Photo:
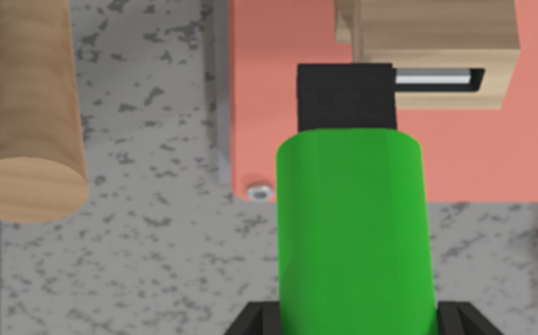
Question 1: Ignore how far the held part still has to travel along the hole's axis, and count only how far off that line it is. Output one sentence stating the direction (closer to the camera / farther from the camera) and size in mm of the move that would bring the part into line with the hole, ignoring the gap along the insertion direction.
Move it 7 mm farther from the camera.
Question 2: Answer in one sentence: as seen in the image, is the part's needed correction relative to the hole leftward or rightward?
Its needed correction is rightward.
